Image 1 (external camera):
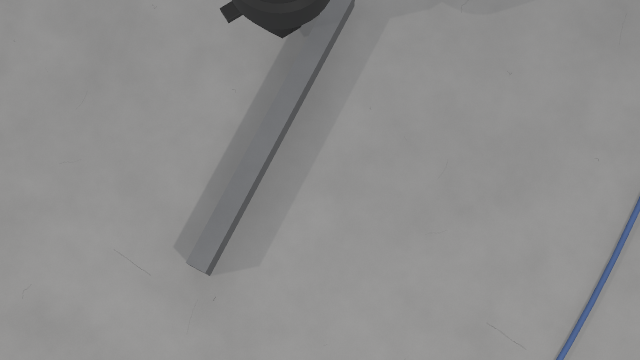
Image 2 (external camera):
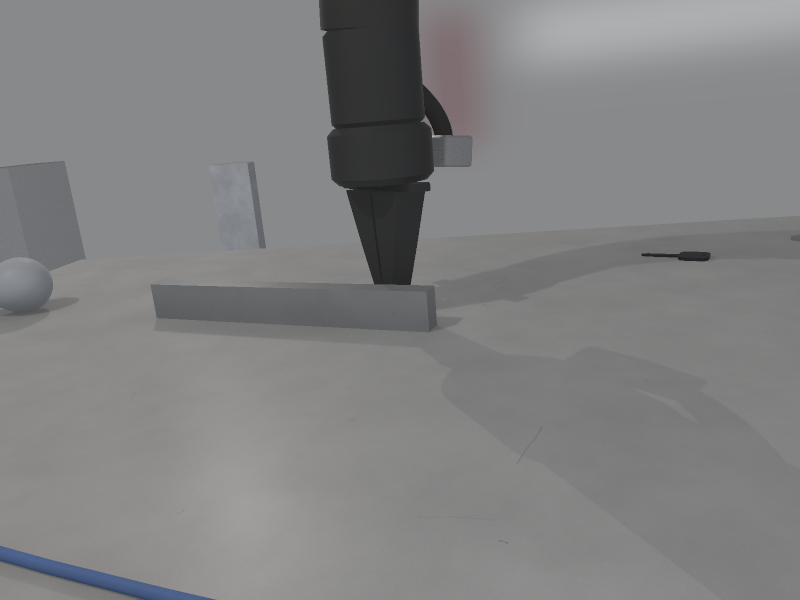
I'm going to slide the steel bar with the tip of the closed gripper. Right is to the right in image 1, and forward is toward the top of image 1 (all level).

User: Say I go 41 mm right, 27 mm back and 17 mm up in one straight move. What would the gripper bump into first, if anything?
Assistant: The steel bar
